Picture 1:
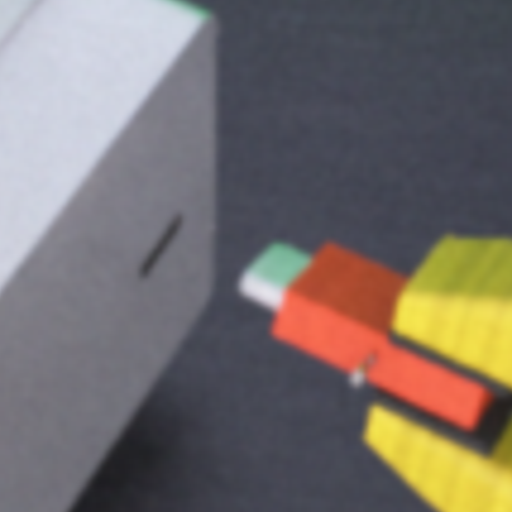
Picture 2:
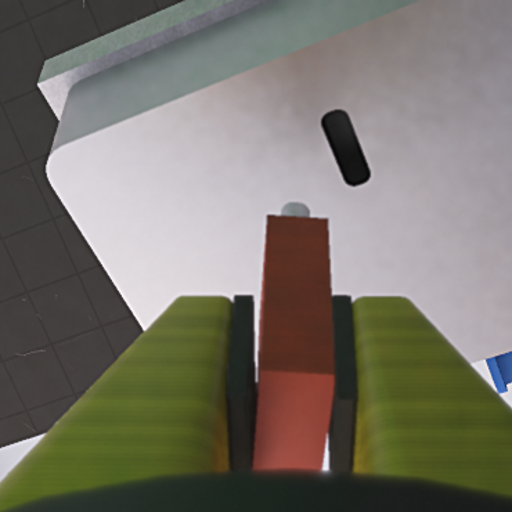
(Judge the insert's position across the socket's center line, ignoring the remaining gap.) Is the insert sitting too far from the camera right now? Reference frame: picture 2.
Yes
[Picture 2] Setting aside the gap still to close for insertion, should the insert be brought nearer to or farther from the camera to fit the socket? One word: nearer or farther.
nearer
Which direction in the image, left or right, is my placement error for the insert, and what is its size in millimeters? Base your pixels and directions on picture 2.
Left, 8.5 mm
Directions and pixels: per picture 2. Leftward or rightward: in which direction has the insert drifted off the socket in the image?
Leftward
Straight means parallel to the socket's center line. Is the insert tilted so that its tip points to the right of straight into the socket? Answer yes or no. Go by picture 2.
yes
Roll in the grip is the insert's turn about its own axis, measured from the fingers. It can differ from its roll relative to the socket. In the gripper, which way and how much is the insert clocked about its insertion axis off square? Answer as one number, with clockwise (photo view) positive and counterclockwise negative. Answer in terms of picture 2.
4°
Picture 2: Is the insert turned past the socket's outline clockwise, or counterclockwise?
clockwise
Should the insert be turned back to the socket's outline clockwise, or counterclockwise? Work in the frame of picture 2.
counterclockwise
